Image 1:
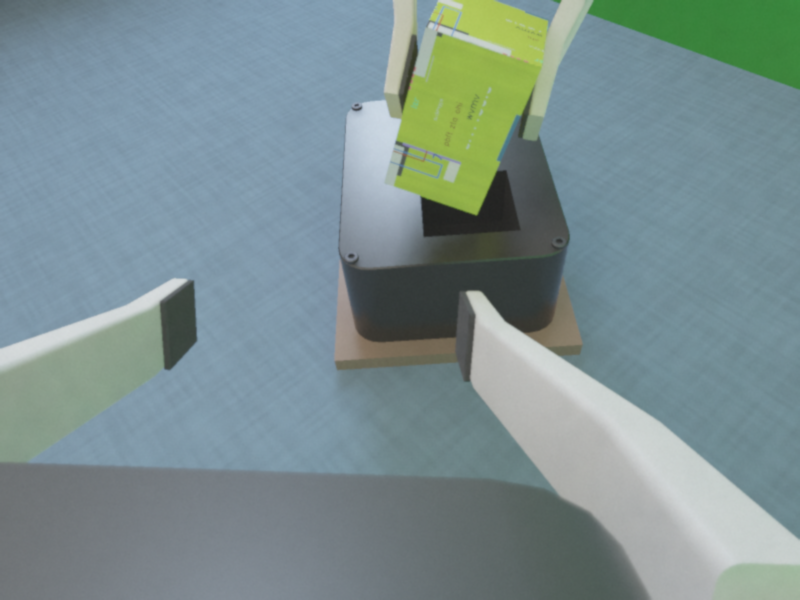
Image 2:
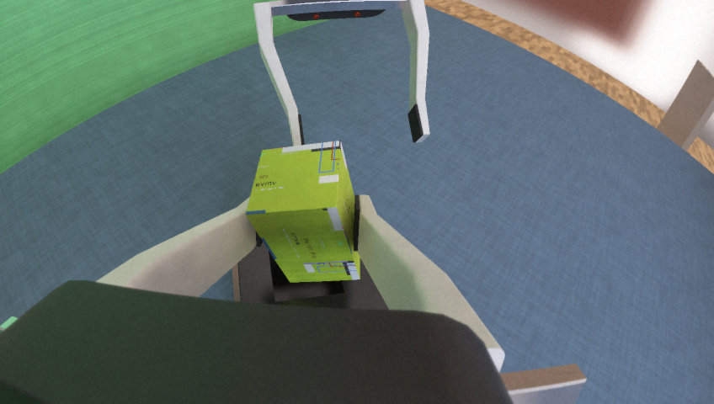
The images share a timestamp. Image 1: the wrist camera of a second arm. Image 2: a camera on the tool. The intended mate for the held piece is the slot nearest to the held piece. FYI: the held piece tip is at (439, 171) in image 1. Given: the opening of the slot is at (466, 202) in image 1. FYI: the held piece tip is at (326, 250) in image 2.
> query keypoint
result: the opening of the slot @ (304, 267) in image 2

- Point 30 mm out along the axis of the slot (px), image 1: (468, 137)
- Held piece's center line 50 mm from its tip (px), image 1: (482, 47)
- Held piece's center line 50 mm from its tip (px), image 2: (300, 188)
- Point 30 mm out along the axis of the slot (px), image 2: (306, 235)
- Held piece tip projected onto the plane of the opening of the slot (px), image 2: (324, 266)
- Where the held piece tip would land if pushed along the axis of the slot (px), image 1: (439, 203)
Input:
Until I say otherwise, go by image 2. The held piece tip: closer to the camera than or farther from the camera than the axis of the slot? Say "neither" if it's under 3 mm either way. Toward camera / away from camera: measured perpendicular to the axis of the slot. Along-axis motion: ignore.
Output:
neither
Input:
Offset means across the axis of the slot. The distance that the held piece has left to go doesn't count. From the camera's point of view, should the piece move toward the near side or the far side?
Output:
Toward the near side.
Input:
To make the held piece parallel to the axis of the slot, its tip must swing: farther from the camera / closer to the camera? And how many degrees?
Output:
Closer, 4 degrees
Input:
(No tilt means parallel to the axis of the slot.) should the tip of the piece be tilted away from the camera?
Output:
no
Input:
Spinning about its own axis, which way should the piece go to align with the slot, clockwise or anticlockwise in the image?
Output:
It should go anticlockwise.
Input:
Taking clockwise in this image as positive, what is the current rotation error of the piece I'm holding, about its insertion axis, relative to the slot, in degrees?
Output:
+15°
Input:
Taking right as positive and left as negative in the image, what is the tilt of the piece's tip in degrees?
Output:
17°
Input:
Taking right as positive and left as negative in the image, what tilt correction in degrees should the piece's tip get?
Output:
-17°
